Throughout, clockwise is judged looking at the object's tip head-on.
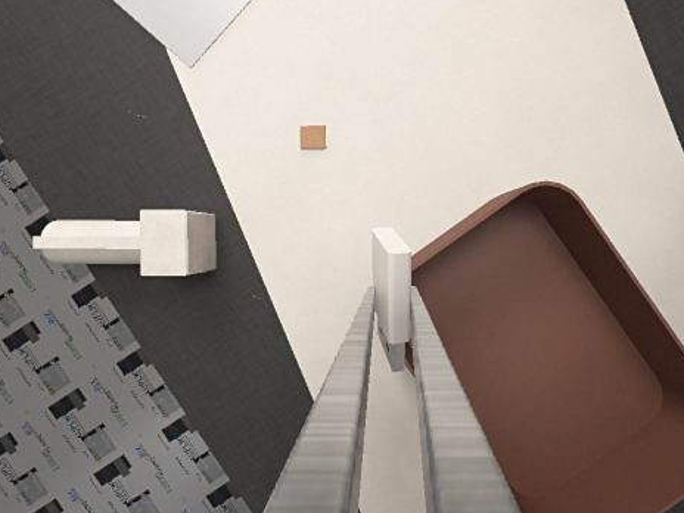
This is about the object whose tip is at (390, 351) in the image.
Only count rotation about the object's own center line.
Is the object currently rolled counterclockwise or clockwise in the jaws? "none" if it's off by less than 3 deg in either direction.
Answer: Clockwise
